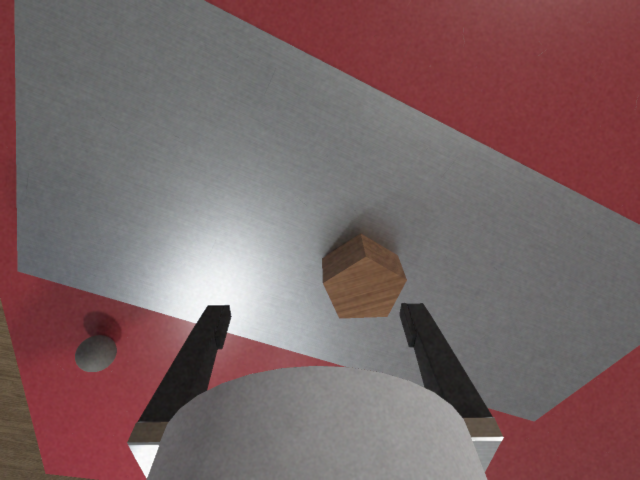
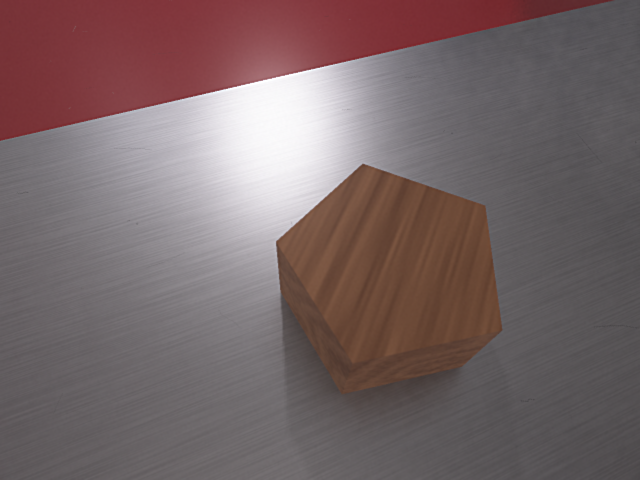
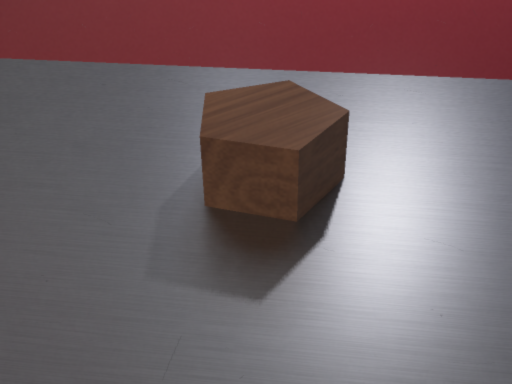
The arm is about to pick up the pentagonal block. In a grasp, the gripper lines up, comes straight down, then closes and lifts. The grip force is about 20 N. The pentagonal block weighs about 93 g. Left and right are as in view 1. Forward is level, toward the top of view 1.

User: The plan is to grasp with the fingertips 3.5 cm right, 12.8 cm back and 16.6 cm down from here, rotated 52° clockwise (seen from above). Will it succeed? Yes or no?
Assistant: No
